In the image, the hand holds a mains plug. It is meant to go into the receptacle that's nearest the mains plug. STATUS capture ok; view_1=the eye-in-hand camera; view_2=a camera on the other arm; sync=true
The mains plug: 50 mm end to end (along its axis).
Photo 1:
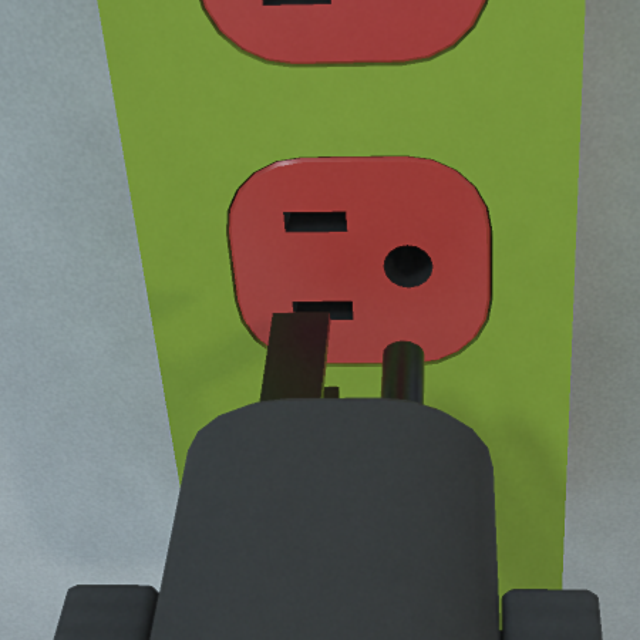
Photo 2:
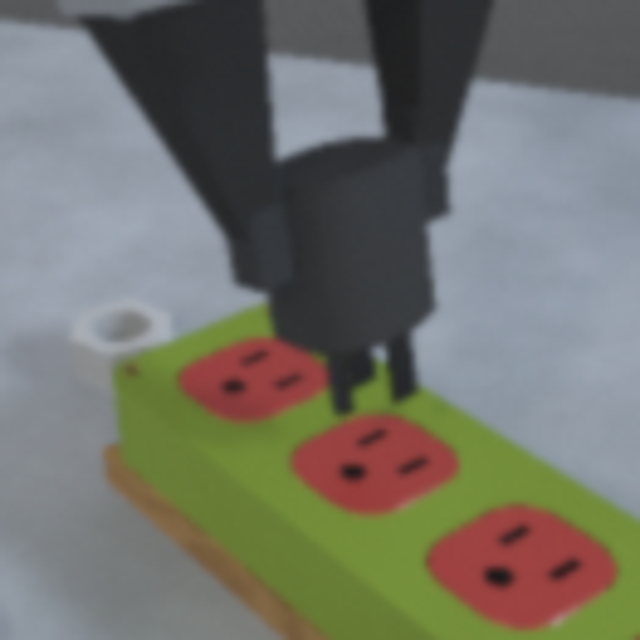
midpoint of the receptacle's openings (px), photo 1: (360, 267)
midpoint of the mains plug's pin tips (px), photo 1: (352, 352)
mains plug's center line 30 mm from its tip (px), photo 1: (334, 589)
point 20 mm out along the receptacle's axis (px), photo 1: (345, 361)
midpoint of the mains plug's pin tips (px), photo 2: (366, 401)
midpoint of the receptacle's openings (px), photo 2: (374, 461)
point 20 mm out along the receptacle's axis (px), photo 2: (378, 381)
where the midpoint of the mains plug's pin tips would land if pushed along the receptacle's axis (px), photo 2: (363, 453)
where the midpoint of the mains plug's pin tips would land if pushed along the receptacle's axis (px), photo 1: (361, 290)

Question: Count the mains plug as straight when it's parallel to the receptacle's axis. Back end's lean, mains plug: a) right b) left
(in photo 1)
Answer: a

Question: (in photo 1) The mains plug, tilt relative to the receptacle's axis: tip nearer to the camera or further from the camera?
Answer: nearer

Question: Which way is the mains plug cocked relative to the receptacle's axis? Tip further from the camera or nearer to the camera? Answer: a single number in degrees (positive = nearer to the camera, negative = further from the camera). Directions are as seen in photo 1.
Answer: 13.2

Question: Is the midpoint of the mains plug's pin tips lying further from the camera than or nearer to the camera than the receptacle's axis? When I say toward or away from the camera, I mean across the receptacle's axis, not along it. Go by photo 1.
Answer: further

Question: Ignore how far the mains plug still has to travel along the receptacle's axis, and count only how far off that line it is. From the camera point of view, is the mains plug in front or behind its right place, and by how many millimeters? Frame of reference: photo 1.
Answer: Behind, 3.3 mm
